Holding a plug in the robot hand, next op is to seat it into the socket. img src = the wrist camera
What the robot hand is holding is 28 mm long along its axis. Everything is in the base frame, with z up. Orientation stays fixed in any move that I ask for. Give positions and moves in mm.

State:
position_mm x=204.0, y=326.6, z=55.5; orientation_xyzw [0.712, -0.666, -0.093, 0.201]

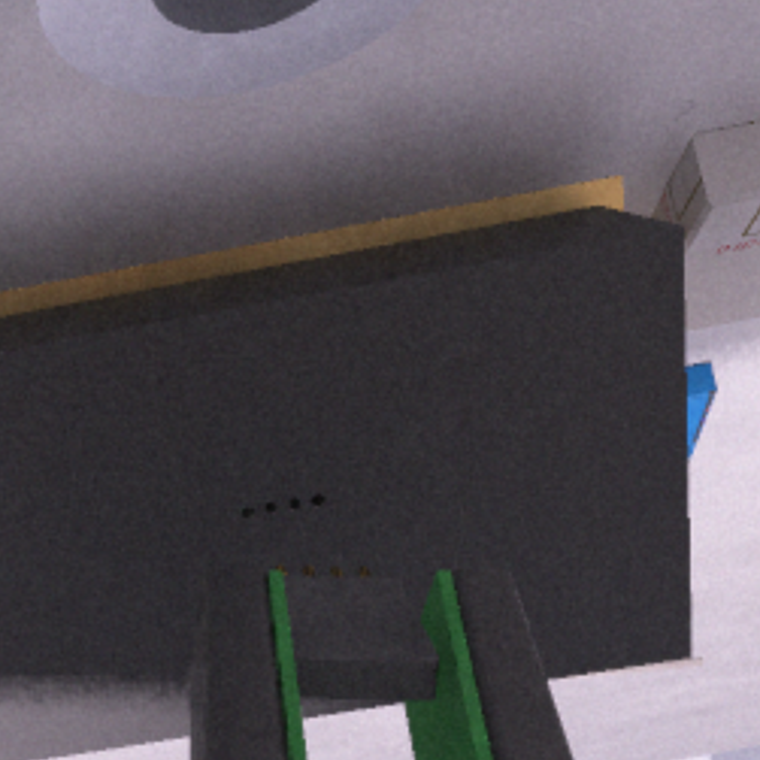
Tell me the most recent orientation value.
[0.712, -0.666, -0.093, 0.201]
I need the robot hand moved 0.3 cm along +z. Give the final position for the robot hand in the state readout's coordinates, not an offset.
x=204.0, y=326.6, z=58.5
